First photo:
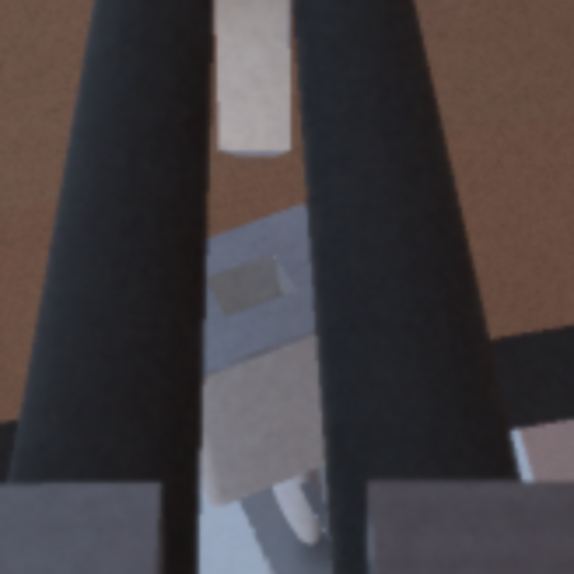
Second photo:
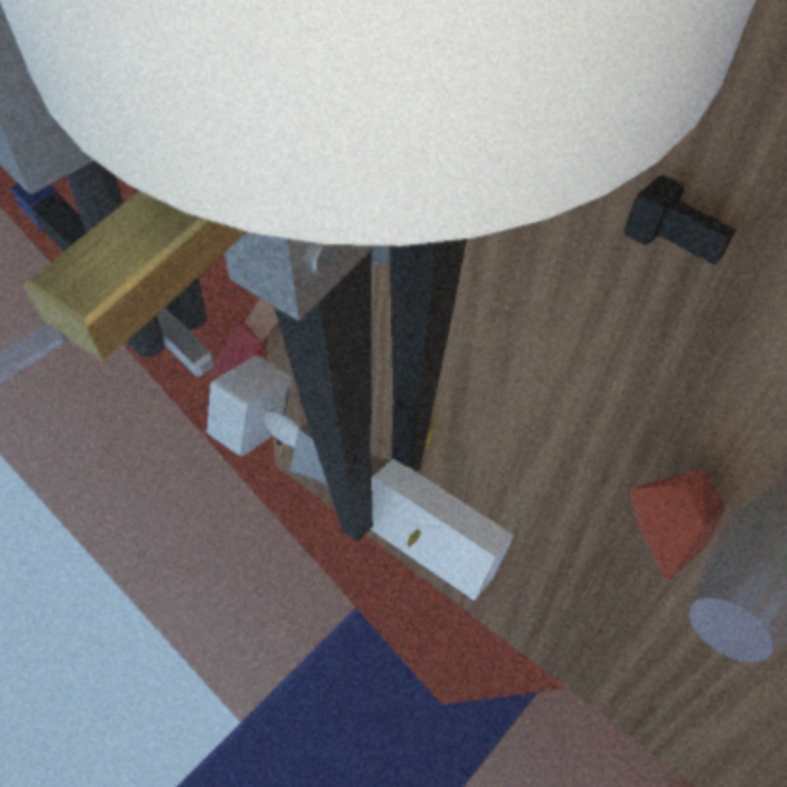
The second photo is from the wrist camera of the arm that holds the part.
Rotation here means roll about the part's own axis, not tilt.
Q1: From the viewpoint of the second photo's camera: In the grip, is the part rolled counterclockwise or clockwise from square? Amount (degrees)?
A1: Clockwise, 21°

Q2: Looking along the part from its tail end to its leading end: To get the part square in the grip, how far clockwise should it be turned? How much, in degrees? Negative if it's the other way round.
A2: -21
